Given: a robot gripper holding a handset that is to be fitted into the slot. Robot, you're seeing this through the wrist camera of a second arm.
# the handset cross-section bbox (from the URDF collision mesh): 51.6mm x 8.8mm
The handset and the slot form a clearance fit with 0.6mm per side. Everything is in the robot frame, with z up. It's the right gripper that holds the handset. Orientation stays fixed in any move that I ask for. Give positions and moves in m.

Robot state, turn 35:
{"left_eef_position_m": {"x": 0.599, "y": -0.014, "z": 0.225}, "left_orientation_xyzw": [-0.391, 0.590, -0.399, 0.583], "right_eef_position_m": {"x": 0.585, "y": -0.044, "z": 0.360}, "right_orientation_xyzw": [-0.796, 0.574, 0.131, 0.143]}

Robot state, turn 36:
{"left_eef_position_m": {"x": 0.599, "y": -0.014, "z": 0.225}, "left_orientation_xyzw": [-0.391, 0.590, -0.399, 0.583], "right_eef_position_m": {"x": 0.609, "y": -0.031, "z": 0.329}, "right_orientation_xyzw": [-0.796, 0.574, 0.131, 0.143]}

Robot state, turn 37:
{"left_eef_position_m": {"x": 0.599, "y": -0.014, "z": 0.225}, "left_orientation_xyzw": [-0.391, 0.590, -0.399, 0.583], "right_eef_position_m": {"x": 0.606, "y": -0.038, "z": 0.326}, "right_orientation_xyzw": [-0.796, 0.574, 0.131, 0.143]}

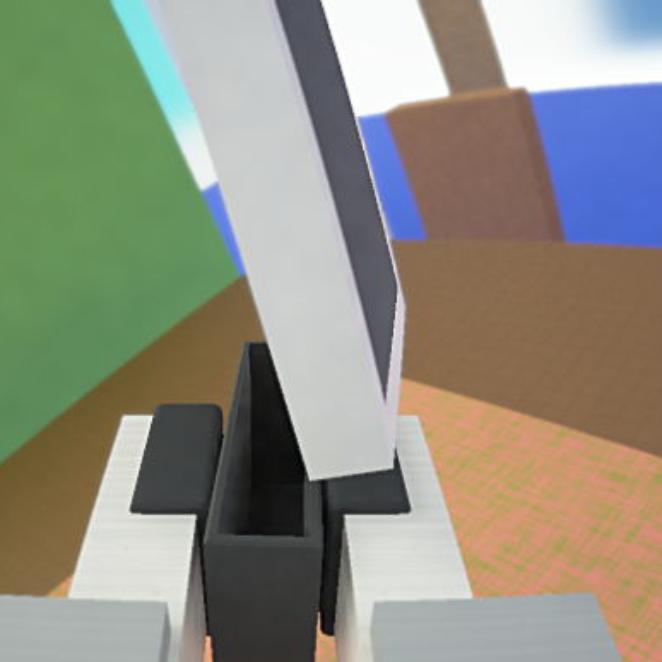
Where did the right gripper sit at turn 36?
{"x": 0.609, "y": -0.031, "z": 0.329}
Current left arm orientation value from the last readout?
[-0.391, 0.590, -0.399, 0.583]
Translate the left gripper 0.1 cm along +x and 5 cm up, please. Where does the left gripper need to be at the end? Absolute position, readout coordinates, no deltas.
{"x": 0.600, "y": -0.014, "z": 0.275}
